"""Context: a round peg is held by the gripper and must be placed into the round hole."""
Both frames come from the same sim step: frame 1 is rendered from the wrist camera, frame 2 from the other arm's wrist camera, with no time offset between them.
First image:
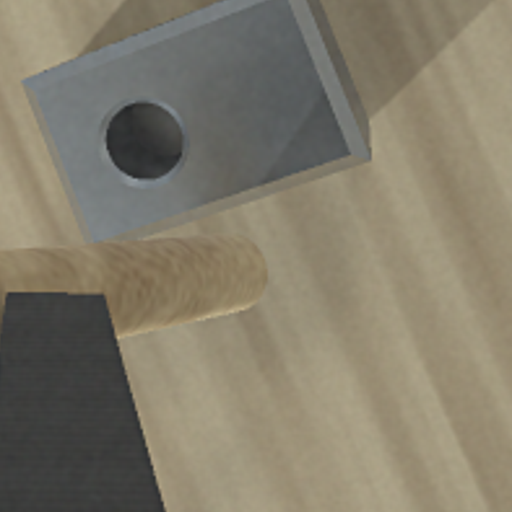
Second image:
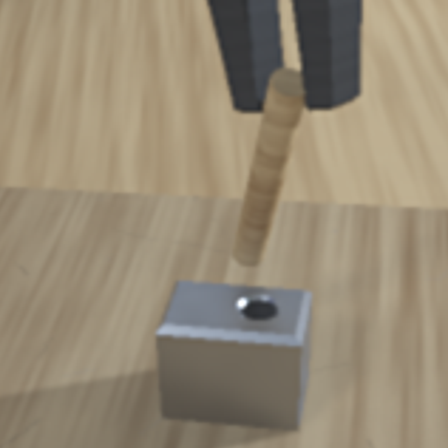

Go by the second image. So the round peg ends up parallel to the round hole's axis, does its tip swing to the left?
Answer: no

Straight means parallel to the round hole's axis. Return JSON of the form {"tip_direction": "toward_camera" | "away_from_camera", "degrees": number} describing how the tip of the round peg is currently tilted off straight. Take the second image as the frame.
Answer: {"tip_direction": "away_from_camera", "degrees": 20}

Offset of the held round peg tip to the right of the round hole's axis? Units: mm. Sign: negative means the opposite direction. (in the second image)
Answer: -2.5

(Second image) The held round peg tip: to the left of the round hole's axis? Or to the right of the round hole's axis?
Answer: left

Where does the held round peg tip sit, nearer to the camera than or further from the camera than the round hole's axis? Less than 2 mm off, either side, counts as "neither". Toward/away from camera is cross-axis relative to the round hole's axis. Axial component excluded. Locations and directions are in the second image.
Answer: further

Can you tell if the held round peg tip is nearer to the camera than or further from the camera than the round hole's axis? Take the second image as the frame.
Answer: further

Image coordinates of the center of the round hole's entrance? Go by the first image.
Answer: (142, 142)

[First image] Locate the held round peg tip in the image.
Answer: (231, 272)

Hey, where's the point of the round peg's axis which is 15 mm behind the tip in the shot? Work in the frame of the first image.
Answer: (164, 282)

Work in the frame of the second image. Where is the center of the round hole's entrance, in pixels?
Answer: (259, 307)

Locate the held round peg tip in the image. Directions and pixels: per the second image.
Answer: (248, 253)

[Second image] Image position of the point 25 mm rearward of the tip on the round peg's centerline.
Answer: (265, 182)

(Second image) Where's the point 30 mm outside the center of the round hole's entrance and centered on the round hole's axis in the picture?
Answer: (259, 190)

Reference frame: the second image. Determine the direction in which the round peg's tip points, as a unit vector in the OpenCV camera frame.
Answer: [-0.12, 0.49, 0.86]

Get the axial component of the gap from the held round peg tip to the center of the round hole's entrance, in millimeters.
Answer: 4.5

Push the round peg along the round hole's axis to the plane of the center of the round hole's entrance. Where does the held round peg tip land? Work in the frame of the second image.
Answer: (248, 270)

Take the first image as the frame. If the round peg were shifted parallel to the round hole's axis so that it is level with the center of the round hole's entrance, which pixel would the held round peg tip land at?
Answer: (236, 259)
